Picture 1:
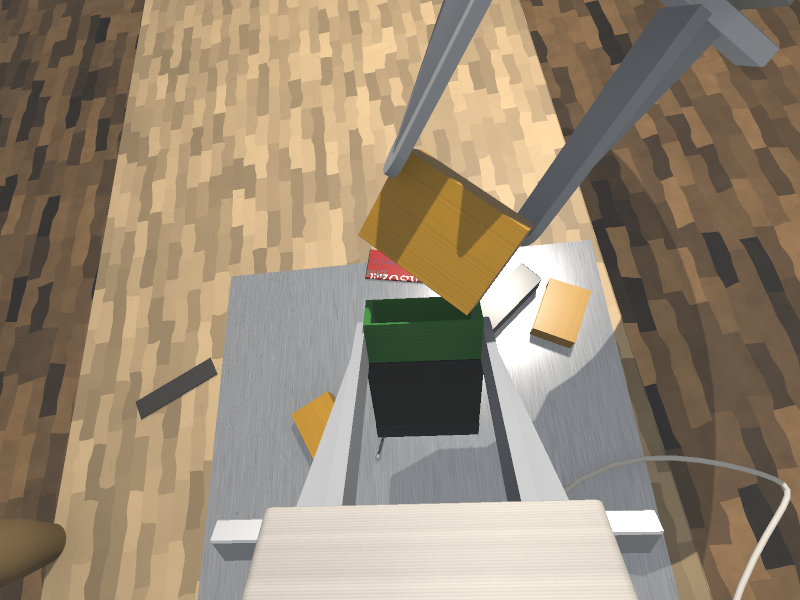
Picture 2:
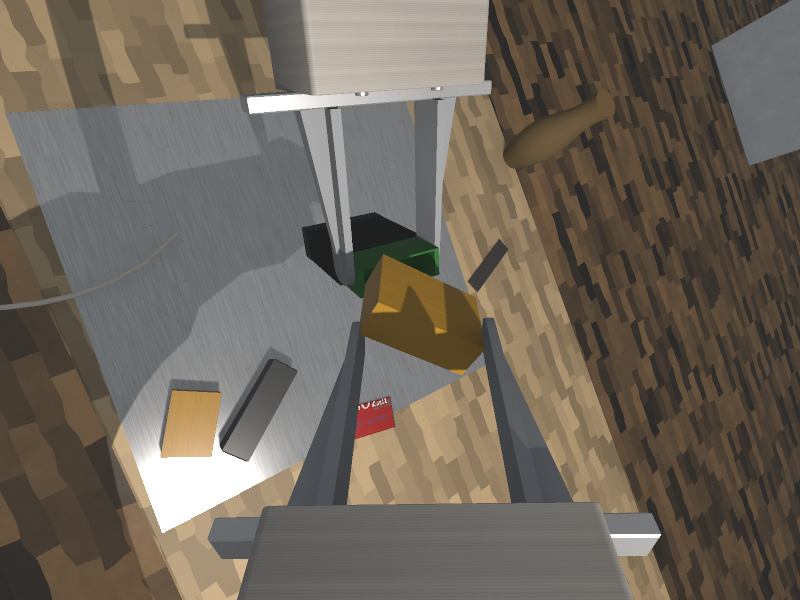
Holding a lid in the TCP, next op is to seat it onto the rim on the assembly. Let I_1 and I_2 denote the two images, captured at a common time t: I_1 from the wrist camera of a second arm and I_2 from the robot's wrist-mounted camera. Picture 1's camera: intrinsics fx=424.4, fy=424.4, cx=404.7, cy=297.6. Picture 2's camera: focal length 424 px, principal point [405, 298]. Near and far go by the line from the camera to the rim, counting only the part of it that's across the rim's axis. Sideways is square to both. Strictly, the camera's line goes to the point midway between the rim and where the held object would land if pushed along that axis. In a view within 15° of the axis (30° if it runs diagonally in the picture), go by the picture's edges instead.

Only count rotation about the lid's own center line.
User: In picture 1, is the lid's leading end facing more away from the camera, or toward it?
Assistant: away

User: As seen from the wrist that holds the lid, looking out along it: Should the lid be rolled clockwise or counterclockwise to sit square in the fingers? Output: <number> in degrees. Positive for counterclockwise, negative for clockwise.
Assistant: 31.4

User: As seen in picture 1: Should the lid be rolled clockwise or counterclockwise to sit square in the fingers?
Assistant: counterclockwise

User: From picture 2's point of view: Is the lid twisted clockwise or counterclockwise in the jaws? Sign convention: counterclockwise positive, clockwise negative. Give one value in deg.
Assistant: -31.4
